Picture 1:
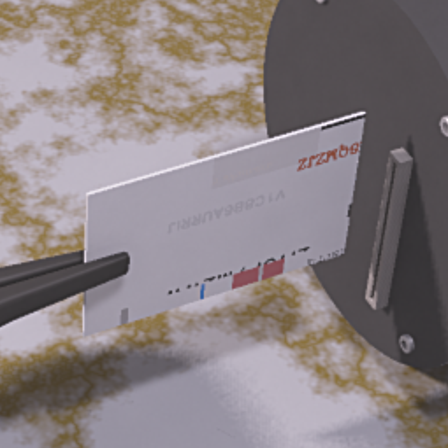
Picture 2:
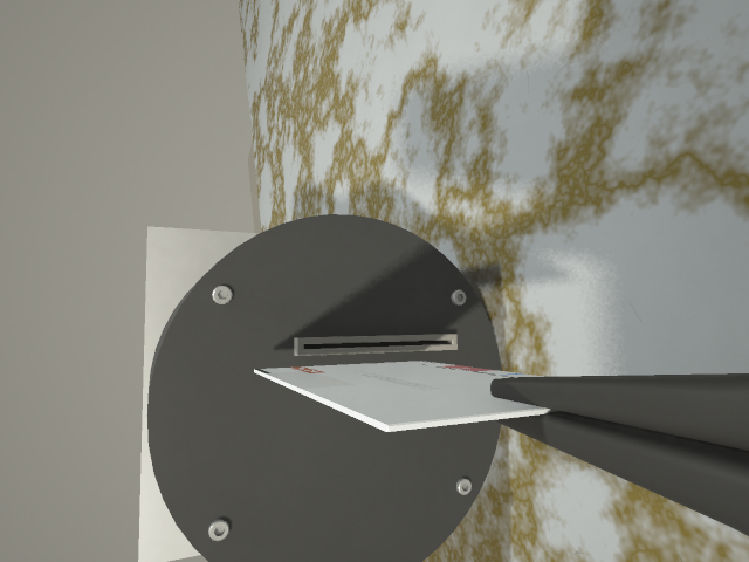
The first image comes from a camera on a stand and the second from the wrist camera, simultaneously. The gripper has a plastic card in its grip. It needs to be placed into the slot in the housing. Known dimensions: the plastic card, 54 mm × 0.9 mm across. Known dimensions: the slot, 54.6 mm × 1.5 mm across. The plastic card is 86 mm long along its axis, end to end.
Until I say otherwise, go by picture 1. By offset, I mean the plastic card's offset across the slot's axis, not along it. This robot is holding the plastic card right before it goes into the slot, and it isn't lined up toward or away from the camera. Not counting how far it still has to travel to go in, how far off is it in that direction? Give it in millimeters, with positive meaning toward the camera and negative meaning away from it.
+8.9 mm
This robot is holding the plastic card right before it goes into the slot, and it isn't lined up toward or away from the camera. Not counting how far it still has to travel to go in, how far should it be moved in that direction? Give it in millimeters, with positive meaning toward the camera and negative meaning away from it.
-8.9 mm
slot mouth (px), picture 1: [382, 233]
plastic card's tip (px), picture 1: [354, 184]
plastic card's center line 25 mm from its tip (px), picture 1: [278, 208]
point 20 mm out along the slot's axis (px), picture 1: [323, 252]
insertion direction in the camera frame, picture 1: [0.91, -0.27, 0.31]
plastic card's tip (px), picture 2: [343, 366]
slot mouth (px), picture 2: [383, 344]
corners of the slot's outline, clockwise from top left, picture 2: [307, 344], [450, 340], [450, 344], [307, 349]
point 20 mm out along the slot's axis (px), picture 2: [412, 346]
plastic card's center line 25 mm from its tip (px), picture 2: [378, 373]
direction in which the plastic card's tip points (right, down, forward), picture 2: [-0.41, 0.08, 0.91]
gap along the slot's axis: 8.4 mm
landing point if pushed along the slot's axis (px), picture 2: [334, 364]
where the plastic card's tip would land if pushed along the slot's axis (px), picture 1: [379, 177]
